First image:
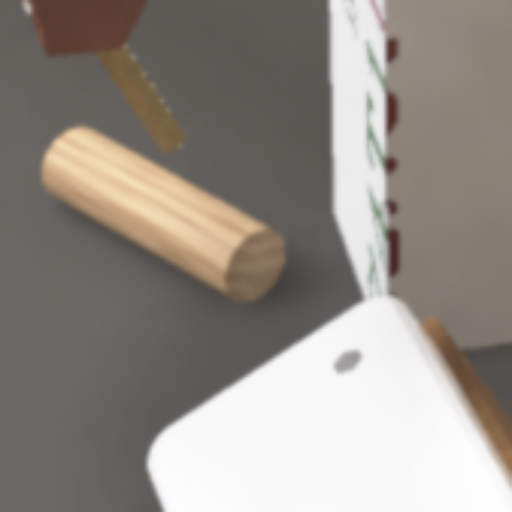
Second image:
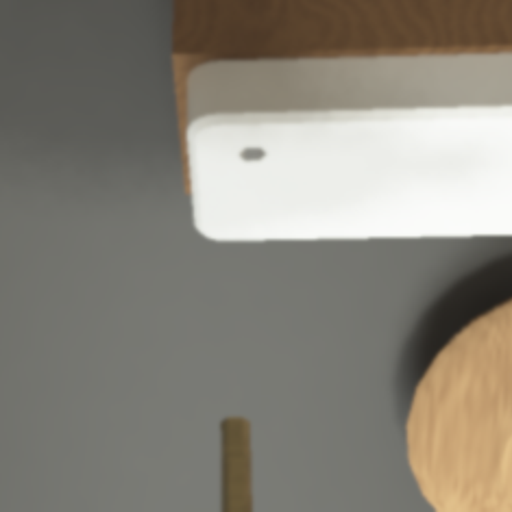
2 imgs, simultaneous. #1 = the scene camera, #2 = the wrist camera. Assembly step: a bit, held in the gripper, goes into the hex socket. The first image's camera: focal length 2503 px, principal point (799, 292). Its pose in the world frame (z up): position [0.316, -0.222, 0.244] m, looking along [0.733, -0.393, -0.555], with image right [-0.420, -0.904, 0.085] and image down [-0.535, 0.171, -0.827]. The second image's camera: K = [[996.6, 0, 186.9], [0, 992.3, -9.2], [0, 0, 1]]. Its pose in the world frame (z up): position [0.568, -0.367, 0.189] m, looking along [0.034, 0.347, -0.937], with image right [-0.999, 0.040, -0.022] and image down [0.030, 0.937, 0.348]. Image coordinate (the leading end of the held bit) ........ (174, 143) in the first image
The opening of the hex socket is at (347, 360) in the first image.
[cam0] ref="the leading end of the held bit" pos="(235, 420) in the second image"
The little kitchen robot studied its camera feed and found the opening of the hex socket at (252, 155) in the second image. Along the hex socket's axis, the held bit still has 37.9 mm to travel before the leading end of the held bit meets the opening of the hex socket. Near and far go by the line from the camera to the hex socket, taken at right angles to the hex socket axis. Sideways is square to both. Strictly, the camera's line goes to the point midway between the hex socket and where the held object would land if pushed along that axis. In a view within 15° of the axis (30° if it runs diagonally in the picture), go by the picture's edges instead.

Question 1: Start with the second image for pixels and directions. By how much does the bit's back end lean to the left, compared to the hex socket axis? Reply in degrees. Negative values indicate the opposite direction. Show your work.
Leading end at (235, 420)
10 mm back along its center line: (236, 506)
If it were straight, that would be at (238, 508)
The difference has a component of 1.4 px to the left
At about 8.48 px/mm, that's 1.4 / 8.48 = 0.2 mm
Its back end leans asin(0.2 / 10) = 1° that way, so its leading end points to the right
Answer: 1
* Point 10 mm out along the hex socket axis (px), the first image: (307, 310)
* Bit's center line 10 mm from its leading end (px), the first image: (131, 80)
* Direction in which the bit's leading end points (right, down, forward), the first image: [0.32, 0.68, 0.66]
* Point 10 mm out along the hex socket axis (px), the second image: (255, 215)
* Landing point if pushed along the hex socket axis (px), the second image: (227, 157)
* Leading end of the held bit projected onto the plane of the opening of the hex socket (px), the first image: (334, 347)
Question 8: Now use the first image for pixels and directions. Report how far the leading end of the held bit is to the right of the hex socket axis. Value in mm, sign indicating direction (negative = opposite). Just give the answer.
-0.2
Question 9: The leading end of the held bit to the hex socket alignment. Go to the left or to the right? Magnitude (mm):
Right, 0.2 mm
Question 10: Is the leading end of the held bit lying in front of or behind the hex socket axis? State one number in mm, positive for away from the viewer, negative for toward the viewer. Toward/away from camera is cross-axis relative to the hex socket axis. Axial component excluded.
3.8
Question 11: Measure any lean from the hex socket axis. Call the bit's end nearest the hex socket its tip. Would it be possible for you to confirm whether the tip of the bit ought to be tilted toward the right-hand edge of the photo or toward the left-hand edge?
It ought to be tilted toward the right-hand edge.
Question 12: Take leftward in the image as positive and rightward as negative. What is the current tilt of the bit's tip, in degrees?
3°
